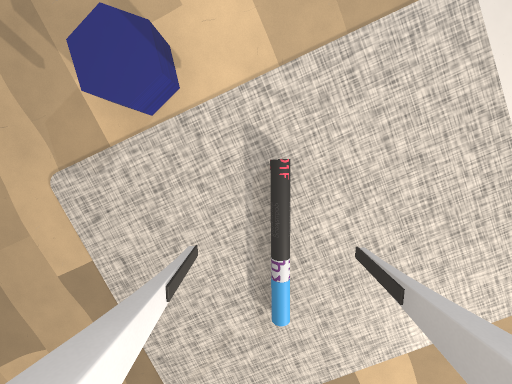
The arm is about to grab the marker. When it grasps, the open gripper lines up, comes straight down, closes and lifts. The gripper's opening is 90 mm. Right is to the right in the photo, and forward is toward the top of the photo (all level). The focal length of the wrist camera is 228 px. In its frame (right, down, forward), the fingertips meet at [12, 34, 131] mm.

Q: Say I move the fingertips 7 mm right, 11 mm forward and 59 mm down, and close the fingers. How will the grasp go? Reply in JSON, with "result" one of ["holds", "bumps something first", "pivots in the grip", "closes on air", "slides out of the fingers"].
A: {"result": "holds"}

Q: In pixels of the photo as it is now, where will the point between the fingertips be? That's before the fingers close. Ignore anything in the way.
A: [279, 208]

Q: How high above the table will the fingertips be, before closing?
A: 7 mm

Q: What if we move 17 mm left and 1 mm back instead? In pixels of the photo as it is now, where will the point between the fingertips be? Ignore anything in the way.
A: [246, 252]
